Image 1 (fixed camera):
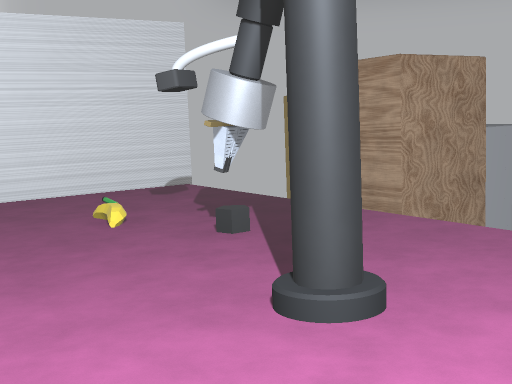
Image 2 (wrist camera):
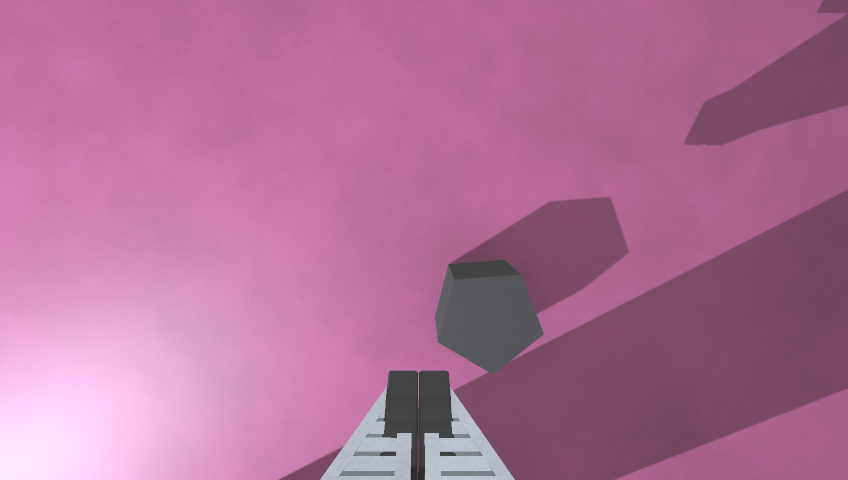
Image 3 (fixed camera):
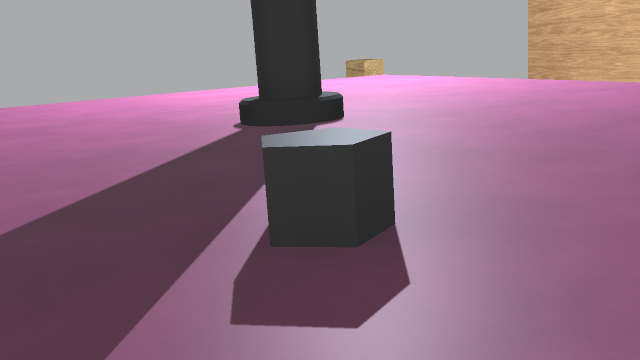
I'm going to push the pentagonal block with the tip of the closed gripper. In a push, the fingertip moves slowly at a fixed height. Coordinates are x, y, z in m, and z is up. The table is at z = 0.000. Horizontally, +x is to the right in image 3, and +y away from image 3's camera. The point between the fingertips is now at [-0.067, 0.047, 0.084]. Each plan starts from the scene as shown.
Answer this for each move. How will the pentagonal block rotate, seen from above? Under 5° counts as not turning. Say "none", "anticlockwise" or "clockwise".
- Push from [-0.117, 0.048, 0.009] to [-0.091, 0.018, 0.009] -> anticlockwise
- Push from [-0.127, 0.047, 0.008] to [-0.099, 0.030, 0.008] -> none
